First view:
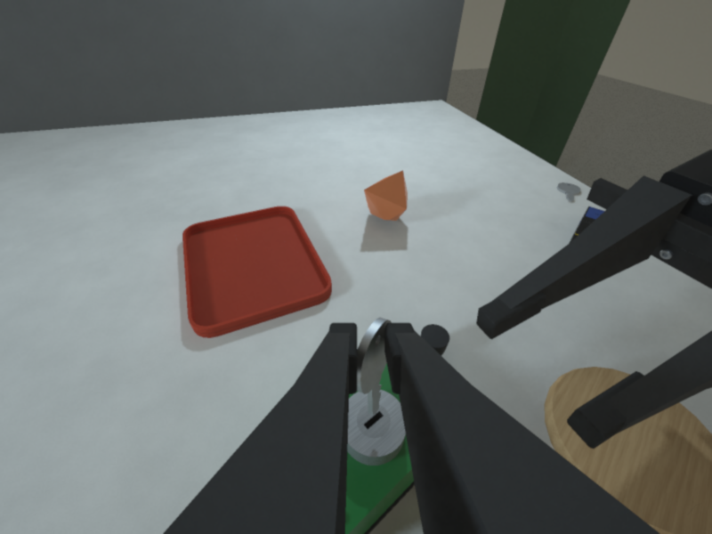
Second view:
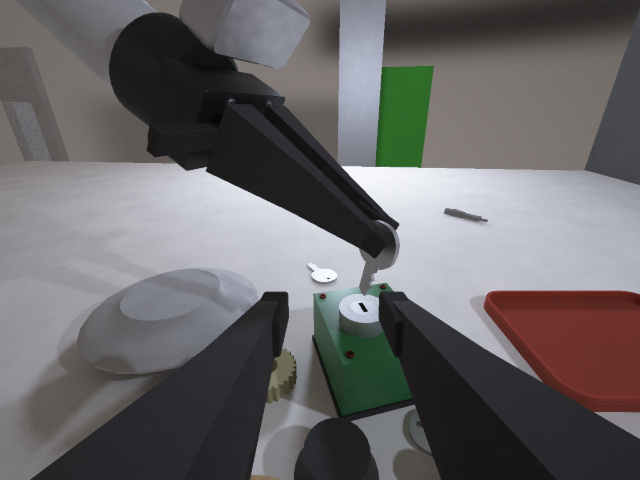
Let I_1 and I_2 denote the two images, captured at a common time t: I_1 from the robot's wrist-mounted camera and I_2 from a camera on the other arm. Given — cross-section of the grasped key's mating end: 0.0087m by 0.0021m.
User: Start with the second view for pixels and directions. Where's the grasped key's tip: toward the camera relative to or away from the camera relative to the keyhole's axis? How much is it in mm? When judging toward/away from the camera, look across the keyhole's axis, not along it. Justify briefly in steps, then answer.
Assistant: The second view: lower end at (364, 294), keyhole at (363, 307)
The first view: lower end at (375, 409), keyhole at (373, 420)
Let g be the gap along the axis, d the offset away from the second view's camera, and s the offset to the right in the second view
s ≈ 0.2 mm
In the second view it looks 7.6 mm out along the axis: 0.81 g + 0.59 d = 7.6
In the first view it looks 0.2 mm across the axis (right is positive): -0.92 d - 0.4 s = 0.2
Solving: g = 9.6 mm, d = -0.3 mm
Answer: toward, 0.3 mm
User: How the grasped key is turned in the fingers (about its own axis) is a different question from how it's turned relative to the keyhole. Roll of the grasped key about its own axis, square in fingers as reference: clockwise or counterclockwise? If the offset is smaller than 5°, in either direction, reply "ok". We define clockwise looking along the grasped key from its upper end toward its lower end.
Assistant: clockwise
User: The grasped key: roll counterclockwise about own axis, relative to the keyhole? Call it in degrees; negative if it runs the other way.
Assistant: 22
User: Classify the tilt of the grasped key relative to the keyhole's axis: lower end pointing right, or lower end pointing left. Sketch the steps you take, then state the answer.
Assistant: Lower end at (364, 294)
30 mm back along its center line: (376, 249)
If it were straight, that would be at (366, 248)
The difference has a component of 9.8 px right
At about 1.85 px/mm, that's 9.8 / 1.85 = 5.3 mm
Its upper end leans asin(5.3 / 30) = 10° that way, so its lower end points left
Answer: left
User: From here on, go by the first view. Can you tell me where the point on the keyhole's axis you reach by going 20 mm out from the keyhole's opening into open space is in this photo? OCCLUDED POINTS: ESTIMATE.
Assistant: (376, 398)
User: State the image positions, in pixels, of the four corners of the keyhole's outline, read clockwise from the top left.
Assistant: (363, 424), (379, 410), (383, 415), (367, 429)
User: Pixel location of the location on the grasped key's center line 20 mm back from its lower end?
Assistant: (374, 378)
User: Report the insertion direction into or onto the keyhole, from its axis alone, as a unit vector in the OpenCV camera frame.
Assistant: [-0.01, 0.74, 0.67]
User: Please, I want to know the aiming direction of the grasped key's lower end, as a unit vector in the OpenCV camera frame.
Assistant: [0.05, 0.84, 0.53]
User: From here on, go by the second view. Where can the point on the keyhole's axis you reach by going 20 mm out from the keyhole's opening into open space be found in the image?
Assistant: (364, 278)
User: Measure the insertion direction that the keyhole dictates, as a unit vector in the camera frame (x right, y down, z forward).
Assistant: [0.01, 0.92, 0.40]
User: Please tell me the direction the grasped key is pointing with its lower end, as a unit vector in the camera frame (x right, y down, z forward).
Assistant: [-0.17, 0.90, 0.41]
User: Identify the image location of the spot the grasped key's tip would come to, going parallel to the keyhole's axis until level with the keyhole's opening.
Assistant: (363, 307)
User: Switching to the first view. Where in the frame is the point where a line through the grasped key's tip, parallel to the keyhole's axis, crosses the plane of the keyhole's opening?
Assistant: (374, 419)
